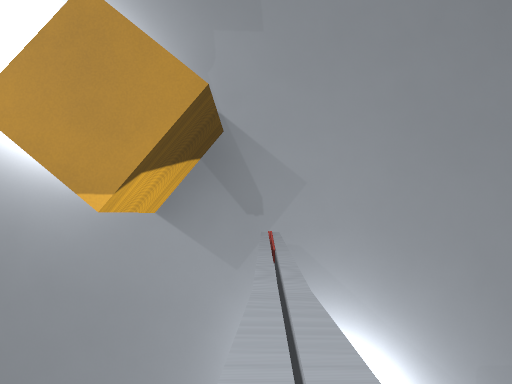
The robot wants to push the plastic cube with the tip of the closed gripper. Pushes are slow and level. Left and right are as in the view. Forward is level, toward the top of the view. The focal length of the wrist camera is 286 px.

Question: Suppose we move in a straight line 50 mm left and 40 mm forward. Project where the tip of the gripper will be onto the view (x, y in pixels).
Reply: (170, 157)

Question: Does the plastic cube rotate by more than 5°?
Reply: No.
